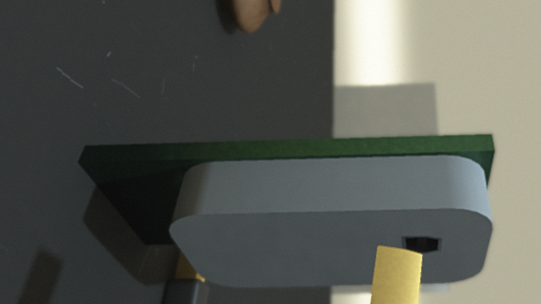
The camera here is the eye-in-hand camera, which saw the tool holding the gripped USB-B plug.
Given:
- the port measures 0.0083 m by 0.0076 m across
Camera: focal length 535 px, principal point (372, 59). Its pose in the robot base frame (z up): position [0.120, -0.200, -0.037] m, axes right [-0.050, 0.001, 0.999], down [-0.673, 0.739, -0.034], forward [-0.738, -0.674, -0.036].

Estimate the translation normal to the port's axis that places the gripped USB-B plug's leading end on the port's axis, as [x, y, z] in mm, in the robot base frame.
[-33.9, 0.8, 5.4]
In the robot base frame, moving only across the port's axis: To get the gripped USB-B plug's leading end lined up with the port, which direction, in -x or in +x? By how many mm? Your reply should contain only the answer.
-x, 33.9 mm
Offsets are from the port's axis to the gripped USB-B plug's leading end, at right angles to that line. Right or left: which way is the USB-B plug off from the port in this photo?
It's off to the left.
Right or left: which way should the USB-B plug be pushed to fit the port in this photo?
It should be pushed to the right.
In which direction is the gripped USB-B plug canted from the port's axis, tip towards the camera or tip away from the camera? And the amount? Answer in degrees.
towards, 6°
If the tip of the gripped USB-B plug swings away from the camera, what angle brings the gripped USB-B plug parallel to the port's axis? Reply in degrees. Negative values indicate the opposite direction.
6
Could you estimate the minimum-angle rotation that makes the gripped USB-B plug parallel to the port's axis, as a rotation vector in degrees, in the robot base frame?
[8, 0, -7]
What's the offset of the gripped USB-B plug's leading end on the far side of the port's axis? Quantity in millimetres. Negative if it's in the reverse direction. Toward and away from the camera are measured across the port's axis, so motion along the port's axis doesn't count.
-34.1
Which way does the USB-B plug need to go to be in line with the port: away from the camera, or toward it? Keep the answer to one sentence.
It needs to go away from the camera.
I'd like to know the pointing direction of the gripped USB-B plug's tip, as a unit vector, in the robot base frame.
[0.09, -0.98, 0.15]
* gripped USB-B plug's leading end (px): (399, 255)
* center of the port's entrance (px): (422, 244)
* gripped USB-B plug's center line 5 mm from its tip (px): (396, 286)
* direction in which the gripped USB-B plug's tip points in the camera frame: [0.14, -0.79, 0.59]
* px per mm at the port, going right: 4.3
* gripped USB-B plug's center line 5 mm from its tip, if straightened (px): (400, 285)
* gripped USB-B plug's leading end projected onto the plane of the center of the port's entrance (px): (396, 166)
